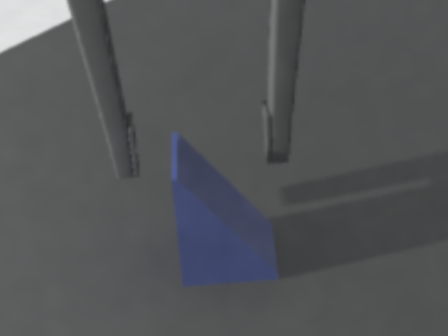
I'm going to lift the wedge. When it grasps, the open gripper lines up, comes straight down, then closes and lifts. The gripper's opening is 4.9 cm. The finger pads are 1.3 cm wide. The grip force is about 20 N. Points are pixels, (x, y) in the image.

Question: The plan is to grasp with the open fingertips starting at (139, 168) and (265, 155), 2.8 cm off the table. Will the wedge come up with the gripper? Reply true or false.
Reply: false
